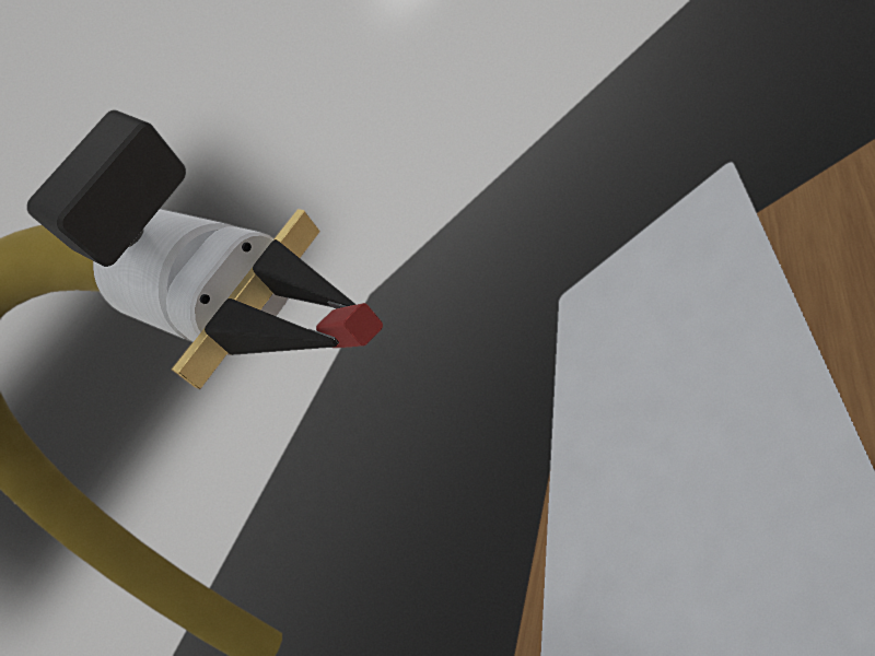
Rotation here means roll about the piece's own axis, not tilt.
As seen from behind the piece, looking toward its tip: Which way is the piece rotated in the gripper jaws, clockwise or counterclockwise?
counterclockwise
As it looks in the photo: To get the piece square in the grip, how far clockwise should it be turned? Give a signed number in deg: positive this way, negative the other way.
-10
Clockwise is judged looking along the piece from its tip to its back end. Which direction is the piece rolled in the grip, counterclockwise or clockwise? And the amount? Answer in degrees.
clockwise, 10°
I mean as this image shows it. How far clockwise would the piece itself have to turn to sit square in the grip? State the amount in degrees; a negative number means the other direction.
-10
